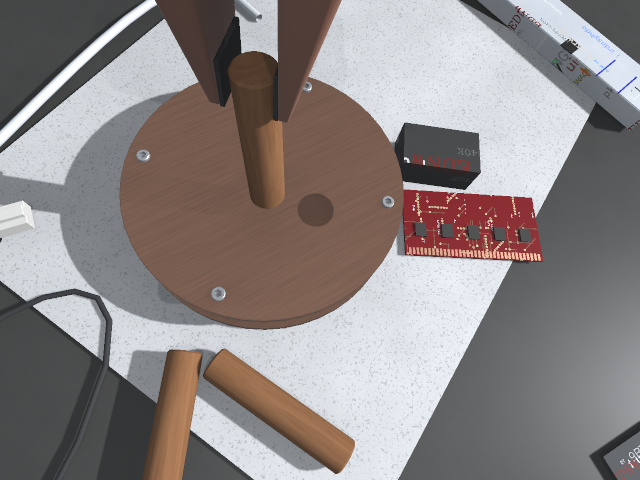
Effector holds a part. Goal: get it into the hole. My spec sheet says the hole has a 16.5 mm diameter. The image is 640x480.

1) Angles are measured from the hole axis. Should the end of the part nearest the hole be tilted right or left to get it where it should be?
left

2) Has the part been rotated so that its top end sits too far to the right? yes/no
no

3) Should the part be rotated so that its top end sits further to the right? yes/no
yes

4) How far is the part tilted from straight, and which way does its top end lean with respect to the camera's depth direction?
4.4 degrees, top end away from the camera

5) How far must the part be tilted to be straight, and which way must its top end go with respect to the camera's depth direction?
4.4 degrees, top end toward the camera

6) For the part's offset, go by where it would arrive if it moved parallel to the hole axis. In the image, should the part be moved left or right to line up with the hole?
Right
